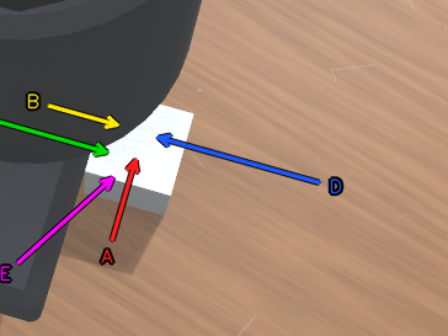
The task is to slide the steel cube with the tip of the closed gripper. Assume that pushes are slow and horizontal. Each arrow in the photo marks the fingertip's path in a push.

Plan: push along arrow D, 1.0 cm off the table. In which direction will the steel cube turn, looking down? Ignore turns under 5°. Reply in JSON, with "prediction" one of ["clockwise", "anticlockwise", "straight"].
{"prediction": "anticlockwise"}
